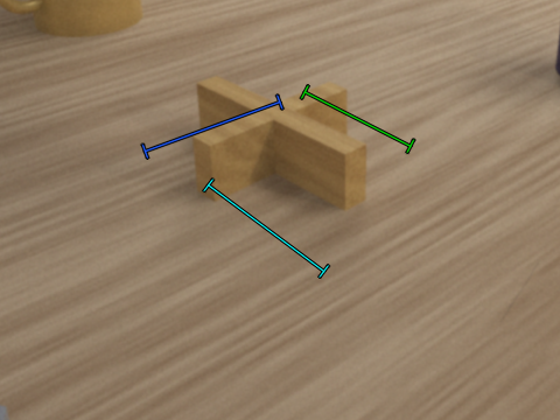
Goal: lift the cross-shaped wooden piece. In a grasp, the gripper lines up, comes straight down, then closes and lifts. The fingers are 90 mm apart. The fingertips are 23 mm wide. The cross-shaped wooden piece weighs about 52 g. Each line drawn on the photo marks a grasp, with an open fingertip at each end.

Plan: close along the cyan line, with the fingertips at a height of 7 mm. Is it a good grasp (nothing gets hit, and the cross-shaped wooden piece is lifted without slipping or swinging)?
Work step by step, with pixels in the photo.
Open fingertips: (208, 185) and (323, 271)
Way in: a finger hits the cross-shaped wooden piece at (210, 131).
Answer: No
